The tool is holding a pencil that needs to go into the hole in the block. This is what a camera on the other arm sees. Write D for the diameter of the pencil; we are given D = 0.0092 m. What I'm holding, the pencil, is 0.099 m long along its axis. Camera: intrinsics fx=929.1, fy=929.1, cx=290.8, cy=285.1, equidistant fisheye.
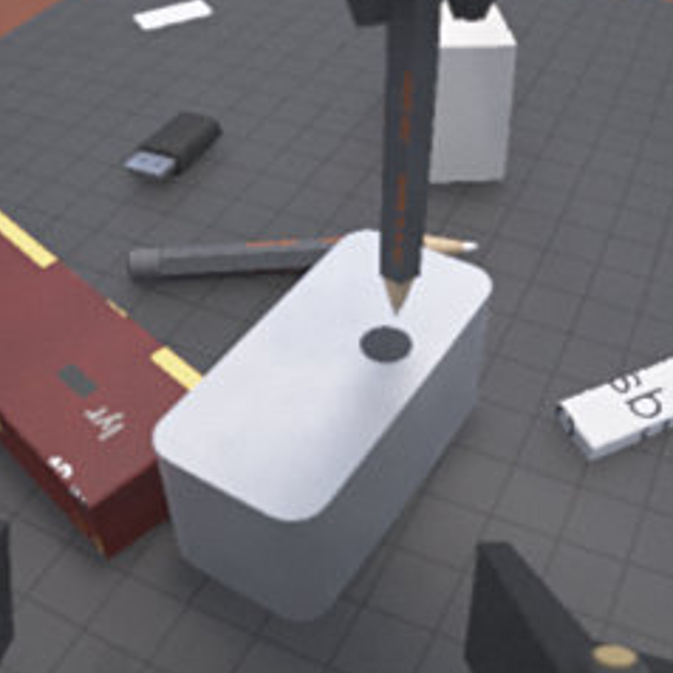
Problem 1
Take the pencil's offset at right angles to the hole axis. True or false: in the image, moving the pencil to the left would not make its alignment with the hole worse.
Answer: True

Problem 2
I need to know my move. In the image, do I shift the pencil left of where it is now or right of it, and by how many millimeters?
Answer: Left of it, 1.8 mm

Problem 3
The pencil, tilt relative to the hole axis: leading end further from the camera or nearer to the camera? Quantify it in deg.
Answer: 10.3° further

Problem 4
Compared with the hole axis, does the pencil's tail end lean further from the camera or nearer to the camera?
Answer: Nearer

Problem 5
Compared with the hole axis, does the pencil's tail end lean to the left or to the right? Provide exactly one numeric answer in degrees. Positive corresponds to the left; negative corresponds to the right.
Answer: -1.1

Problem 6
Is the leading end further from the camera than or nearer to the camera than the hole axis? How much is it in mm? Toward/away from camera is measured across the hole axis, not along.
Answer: 4.3 mm further

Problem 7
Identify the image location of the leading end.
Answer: [396, 315]

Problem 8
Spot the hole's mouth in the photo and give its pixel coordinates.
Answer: [386, 344]

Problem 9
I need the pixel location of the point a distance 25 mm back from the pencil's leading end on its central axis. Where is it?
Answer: [401, 232]

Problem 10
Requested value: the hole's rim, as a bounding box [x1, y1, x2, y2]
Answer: [359, 325, 412, 363]

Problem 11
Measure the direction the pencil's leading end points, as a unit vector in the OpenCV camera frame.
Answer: [0.05, 0.63, 0.78]

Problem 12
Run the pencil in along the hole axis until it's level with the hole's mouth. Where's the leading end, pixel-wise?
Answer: [395, 329]

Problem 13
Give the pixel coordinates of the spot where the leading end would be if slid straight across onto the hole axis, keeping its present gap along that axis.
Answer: [386, 329]
